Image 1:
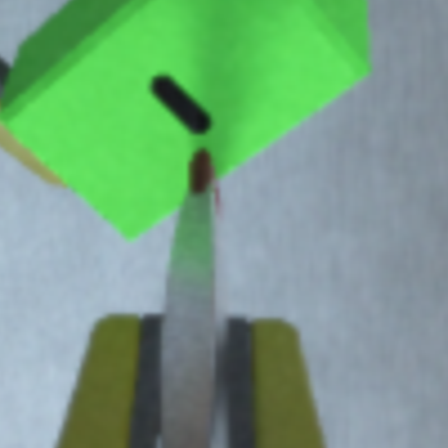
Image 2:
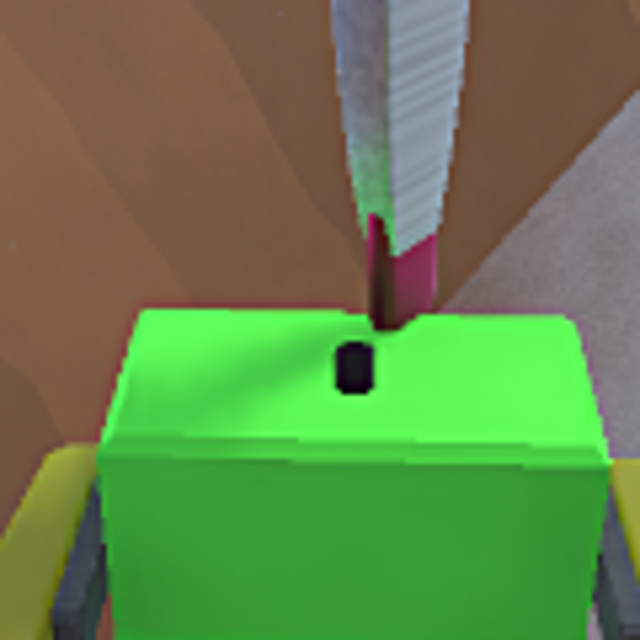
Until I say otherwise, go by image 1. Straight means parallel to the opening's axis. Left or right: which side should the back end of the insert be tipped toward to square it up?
Left
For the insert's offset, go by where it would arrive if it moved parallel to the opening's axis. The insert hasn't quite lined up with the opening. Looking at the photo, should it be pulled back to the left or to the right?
It should be pulled back to the left.
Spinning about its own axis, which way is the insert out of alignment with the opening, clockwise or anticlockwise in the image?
It's out clockwise.
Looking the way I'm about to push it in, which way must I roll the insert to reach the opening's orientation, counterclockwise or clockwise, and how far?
Counterclockwise, 31.2°.
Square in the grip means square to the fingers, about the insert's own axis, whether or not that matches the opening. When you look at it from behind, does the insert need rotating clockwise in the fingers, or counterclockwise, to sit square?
clockwise
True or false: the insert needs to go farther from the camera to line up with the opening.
False
